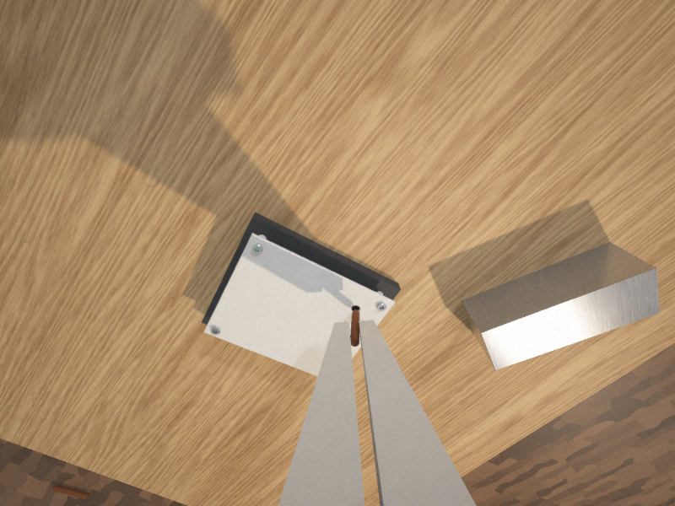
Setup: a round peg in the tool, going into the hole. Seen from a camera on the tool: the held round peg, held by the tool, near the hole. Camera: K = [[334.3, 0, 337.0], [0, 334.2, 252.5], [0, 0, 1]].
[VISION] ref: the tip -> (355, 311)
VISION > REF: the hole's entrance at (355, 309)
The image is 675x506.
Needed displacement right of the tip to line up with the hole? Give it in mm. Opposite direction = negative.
-0.1
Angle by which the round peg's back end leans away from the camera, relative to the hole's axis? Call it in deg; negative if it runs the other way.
-5
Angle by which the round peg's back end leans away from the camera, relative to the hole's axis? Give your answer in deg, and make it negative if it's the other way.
-5
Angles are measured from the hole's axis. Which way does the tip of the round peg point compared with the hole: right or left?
Right
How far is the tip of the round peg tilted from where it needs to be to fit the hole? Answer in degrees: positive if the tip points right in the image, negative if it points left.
+5°
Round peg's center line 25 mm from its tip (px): (354, 339)
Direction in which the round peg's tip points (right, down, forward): [0.07, -0.38, 0.92]
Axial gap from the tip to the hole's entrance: 1.8 mm
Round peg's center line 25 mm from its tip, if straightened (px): (359, 342)
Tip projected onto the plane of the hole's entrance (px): (355, 309)
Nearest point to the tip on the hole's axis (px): (355, 311)
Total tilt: 7°
